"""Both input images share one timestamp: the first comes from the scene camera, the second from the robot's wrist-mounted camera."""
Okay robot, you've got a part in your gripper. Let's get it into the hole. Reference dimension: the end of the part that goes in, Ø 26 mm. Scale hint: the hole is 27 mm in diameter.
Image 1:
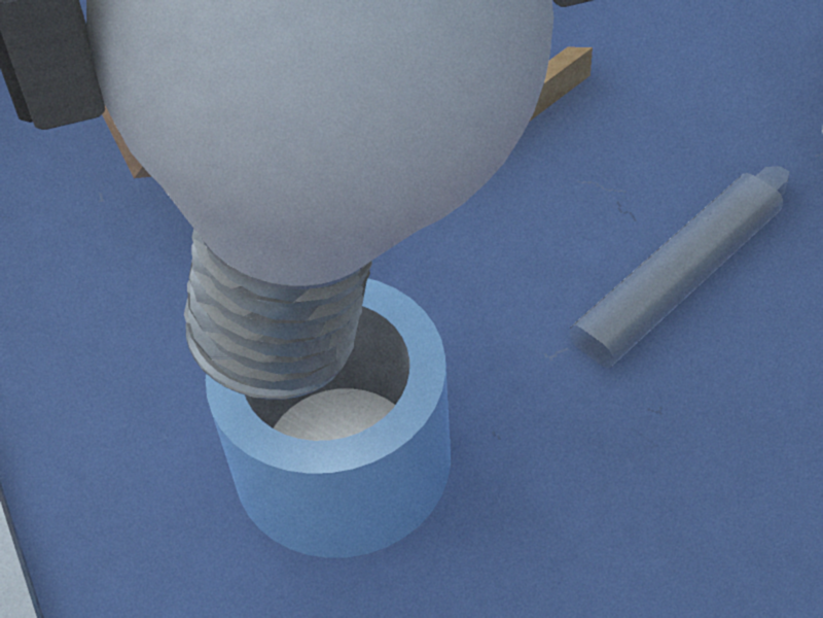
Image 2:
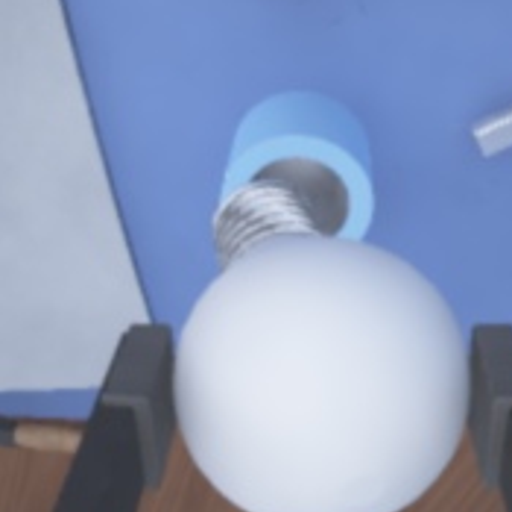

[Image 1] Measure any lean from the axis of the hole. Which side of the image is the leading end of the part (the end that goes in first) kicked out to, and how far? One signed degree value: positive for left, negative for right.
15°

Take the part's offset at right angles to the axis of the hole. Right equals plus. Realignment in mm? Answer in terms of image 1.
8 mm

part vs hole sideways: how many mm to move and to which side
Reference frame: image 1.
8 mm, right

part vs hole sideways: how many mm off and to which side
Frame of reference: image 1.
8 mm, left
